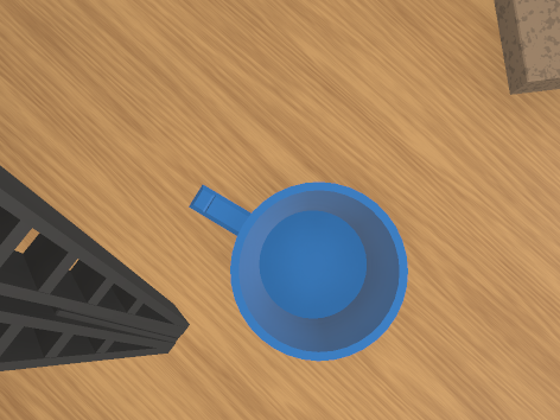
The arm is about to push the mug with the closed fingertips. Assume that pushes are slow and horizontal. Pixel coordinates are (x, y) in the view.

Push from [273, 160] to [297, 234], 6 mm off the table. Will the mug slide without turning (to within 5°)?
Yes.
